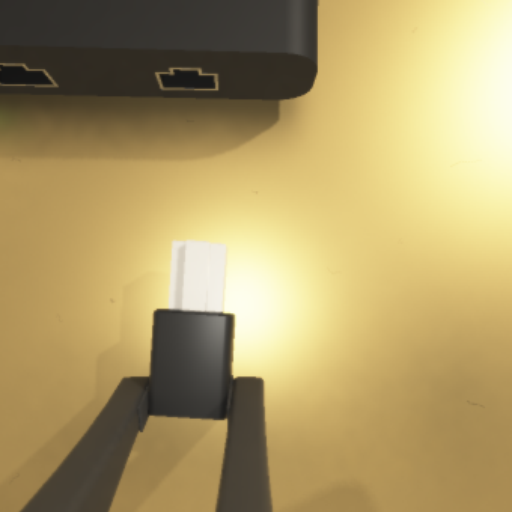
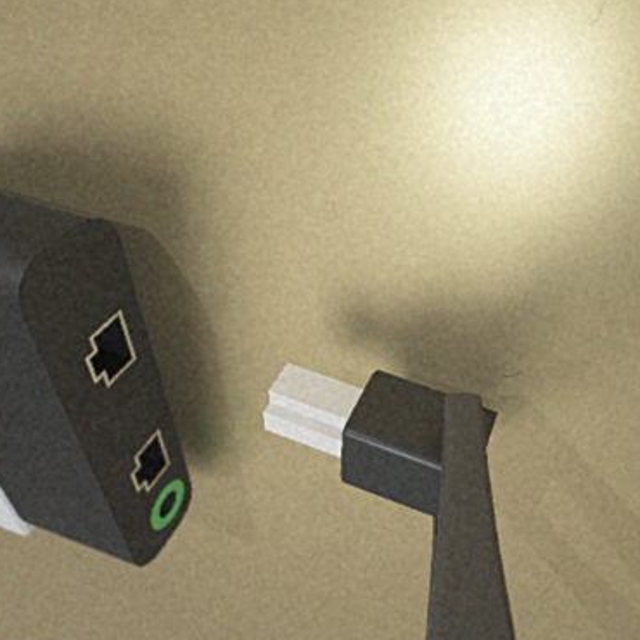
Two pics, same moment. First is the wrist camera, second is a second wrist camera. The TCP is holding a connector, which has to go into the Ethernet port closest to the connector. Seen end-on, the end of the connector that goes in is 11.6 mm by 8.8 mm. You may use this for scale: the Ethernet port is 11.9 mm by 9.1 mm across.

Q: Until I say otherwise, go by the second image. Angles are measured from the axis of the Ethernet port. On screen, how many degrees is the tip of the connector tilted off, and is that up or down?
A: 2.2°, up

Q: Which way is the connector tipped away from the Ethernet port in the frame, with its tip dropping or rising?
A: rising

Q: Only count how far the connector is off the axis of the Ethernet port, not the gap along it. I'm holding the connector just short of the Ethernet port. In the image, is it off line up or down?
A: up

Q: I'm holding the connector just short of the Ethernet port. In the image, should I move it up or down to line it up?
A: down

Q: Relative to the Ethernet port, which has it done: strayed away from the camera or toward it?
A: toward

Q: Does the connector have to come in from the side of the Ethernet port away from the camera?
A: No

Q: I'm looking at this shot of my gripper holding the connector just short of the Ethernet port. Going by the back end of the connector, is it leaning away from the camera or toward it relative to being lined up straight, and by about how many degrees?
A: Away from the camera, 2.8°

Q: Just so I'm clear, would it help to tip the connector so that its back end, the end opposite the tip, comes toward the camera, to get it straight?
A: Yes
